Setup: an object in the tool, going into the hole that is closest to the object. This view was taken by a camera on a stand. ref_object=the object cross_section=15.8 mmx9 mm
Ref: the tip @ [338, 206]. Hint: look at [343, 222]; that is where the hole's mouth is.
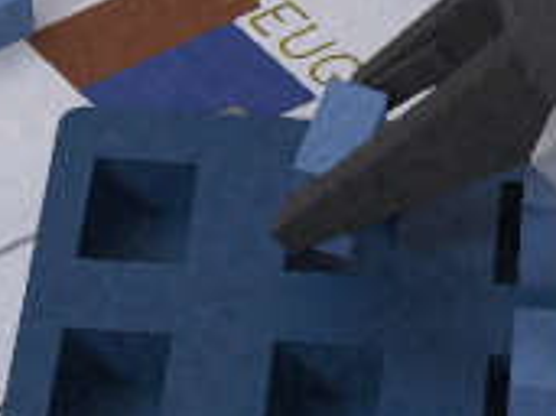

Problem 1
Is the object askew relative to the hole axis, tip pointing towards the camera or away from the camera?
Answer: away
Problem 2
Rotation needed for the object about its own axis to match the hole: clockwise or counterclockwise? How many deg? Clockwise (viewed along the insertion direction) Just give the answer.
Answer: counterclockwise, 14 deg
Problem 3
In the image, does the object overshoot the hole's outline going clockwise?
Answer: Yes.
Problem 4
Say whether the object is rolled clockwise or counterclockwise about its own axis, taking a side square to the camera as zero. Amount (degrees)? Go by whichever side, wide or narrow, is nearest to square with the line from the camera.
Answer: clockwise, 18 deg
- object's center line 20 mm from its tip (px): [340, 143]
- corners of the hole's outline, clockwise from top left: [296, 169], [402, 175], [391, 277], [283, 271]
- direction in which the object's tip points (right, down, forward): [0.07, 0.44, 0.89]
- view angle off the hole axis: 48 deg
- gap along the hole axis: 3.3 mm
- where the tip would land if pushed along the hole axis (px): [338, 222]
